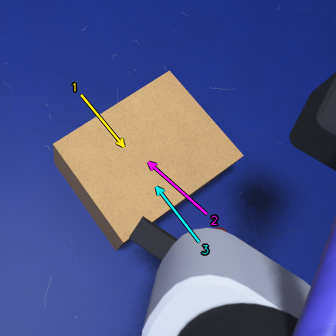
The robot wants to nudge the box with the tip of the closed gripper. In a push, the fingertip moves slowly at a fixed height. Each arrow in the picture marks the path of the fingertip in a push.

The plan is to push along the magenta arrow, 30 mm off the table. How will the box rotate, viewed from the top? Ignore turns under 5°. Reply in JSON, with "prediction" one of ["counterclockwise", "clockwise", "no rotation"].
{"prediction": "no rotation"}
